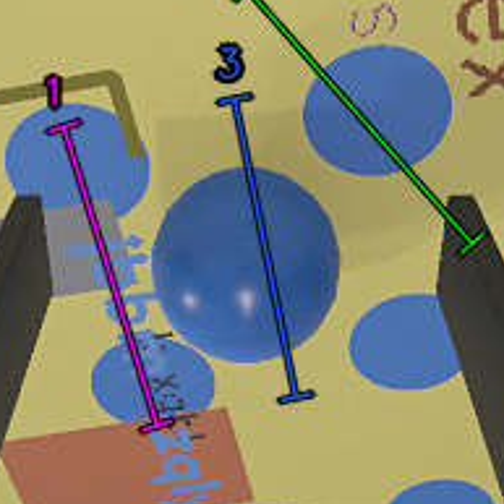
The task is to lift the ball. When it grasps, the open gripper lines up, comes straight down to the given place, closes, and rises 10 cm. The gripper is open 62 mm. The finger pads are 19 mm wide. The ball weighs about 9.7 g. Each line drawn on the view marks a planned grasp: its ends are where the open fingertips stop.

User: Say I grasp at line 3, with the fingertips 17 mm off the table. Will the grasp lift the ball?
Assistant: Yes
